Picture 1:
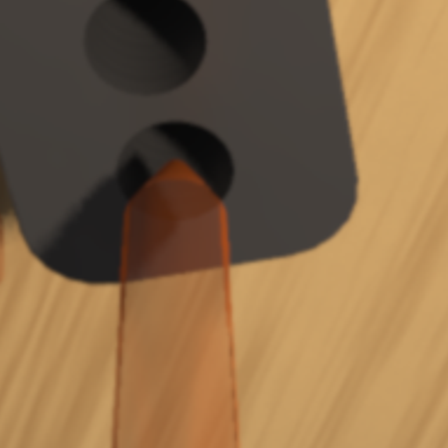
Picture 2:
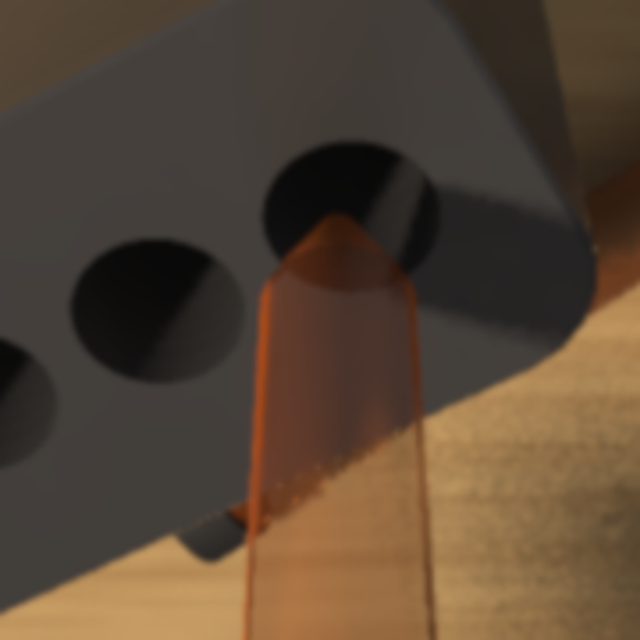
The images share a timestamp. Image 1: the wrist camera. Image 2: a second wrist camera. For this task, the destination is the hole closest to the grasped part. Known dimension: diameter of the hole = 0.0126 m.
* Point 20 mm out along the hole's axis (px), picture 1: (175, 293)
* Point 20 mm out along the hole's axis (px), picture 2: (354, 400)
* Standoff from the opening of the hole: 1 mm
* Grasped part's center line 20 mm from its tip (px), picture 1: (175, 292)
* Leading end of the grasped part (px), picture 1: (175, 169)
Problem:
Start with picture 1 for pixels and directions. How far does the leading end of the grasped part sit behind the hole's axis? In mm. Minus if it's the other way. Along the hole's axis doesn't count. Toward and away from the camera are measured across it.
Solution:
-1
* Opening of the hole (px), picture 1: (175, 171)
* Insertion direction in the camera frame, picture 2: [-0.01, -0.40, 0.92]
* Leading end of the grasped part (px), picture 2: (338, 230)
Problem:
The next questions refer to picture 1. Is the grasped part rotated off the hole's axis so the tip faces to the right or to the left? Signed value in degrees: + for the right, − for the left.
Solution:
0
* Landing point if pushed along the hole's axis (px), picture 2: (338, 221)
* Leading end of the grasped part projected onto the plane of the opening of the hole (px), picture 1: (175, 163)
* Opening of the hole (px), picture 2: (351, 217)
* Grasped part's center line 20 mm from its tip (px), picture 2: (339, 416)
